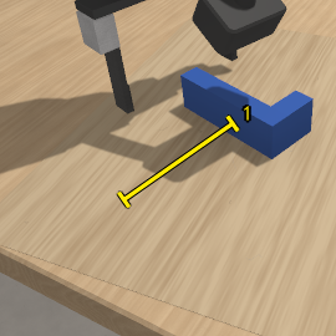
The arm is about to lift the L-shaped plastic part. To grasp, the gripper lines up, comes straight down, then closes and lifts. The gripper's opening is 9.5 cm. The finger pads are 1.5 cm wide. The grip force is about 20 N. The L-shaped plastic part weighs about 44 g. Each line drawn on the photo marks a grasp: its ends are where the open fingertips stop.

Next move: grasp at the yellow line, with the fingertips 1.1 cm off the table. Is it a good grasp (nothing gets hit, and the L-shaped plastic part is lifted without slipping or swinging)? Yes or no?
No
